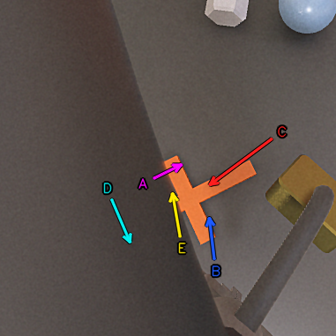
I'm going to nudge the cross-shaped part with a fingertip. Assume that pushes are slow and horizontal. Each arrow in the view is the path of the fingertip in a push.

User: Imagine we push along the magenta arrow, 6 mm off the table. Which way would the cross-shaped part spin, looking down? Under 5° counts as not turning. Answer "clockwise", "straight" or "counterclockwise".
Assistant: clockwise
